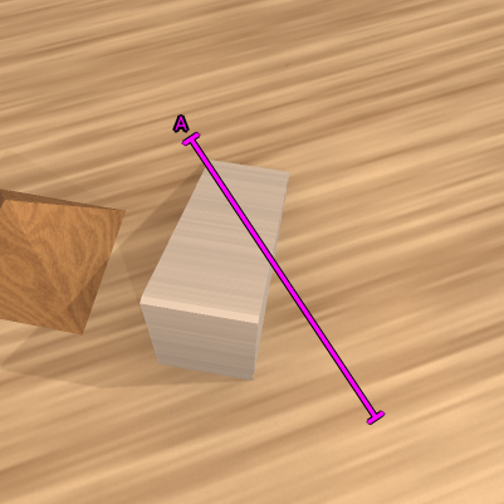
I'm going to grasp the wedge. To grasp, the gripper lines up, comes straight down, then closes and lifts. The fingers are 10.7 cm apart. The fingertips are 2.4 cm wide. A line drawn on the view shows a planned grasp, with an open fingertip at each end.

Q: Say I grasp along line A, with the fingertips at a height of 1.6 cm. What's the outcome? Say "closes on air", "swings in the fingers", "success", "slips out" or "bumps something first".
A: slips out
